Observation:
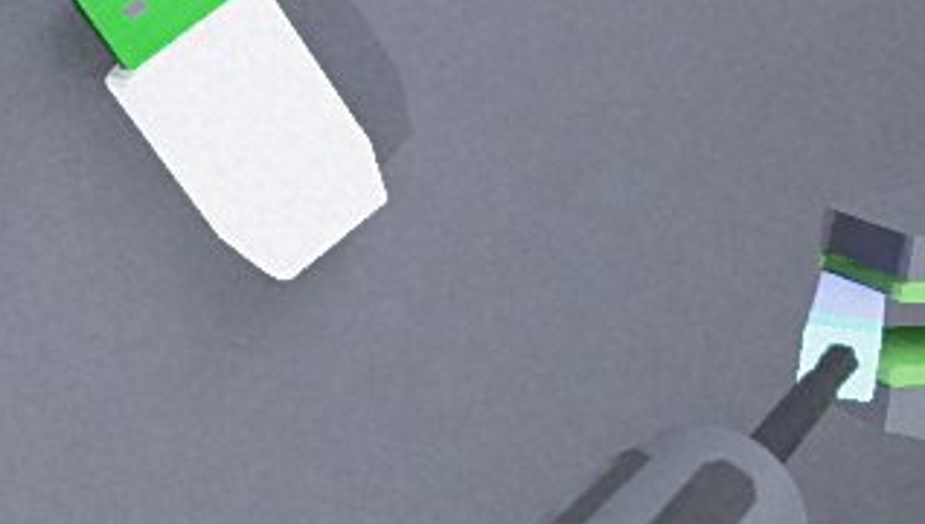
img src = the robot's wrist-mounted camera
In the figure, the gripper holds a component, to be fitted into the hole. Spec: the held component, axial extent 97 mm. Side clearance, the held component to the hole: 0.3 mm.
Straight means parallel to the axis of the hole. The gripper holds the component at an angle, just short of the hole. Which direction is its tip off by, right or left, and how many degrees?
Right, 8 degrees
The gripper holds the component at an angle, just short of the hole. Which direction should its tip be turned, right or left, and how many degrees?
Left, 8 degrees
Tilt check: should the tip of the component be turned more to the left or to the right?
left
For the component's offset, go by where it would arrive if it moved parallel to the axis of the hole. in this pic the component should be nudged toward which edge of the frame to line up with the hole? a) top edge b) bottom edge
b
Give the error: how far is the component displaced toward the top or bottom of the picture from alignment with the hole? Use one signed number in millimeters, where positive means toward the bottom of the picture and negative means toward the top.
-1.7 mm
